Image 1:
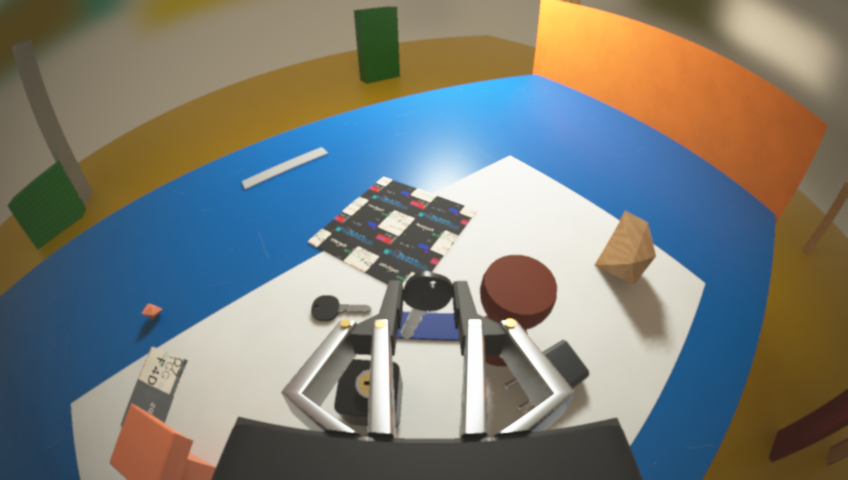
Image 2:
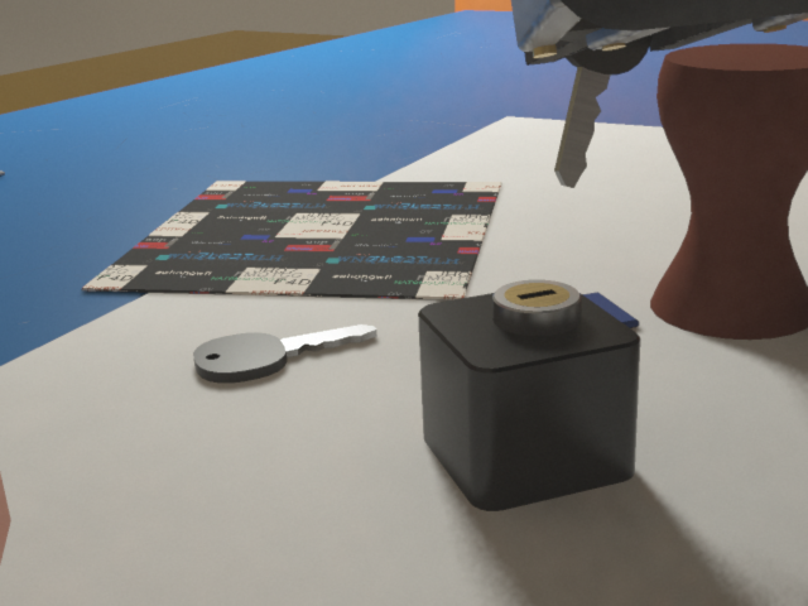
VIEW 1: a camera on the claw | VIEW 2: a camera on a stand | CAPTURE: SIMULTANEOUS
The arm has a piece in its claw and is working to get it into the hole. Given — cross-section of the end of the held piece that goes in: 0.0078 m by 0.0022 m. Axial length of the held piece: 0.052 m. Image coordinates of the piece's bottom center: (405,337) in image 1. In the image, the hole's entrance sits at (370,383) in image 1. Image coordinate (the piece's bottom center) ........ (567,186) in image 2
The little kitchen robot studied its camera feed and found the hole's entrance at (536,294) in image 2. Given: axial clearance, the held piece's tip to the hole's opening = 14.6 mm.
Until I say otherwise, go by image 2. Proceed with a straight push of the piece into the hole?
Not yet. Tilt the piece's top 12 deg left and 18 deg toward the camera, pivoting on its bottom. Shift the piece 7 mm left and 32 mm toward the camera. Then push it straight in.
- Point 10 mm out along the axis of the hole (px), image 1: (368,377)
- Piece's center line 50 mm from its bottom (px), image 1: (435,277)
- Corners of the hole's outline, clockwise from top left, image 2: (515,295), (551,289), (557,293), (521,300)
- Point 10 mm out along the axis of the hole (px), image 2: (536,250)
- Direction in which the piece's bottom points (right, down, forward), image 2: [-0.21, 0.97, 0.10]
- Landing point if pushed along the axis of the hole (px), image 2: (566,246)
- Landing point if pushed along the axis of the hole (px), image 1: (407,347)
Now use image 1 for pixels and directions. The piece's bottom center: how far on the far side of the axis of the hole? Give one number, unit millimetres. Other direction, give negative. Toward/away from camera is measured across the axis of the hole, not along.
17
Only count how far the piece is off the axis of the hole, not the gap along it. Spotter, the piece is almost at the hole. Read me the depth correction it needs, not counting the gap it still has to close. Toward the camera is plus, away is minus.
+17 mm
